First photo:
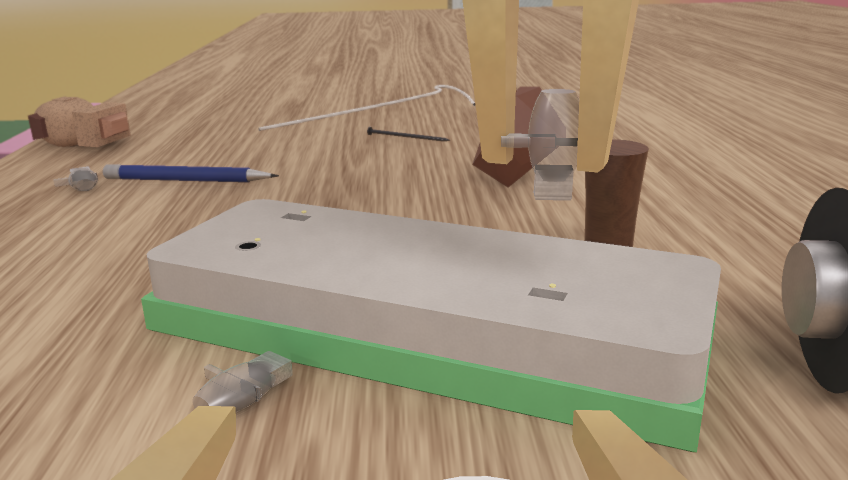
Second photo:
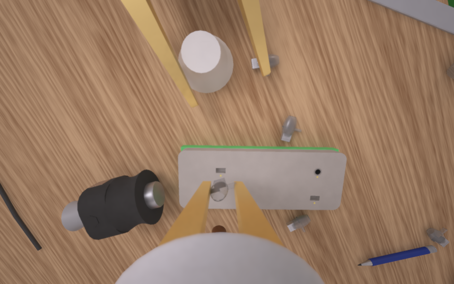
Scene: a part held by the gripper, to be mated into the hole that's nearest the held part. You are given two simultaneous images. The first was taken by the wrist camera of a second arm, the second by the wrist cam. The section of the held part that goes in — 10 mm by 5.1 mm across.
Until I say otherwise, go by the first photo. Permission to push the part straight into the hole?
Not yet. Roll the part 18 deg clockwise, as seen from its rear end. Then guide it straight in.

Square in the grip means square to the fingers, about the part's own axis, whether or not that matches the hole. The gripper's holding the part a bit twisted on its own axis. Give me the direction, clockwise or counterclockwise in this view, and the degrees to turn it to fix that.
Clockwise, 18°
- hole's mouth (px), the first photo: (547, 294)
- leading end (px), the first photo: (552, 197)
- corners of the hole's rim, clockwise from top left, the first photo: (532, 287), (567, 293), (563, 301), (527, 295)
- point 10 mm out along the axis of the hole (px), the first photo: (549, 262)
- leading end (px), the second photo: (220, 181)
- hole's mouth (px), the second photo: (220, 170)
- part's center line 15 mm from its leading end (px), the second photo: (219, 188)
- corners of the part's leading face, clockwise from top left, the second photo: (214, 180), (224, 177), (225, 182), (215, 185)
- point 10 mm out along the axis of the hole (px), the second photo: (220, 173)
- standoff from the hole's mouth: 29 mm
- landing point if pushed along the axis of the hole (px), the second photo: (220, 170)
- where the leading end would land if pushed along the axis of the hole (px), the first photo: (547, 294)

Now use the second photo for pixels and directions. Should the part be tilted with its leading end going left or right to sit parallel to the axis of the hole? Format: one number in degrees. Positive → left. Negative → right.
0

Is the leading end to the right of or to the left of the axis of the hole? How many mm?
0 mm
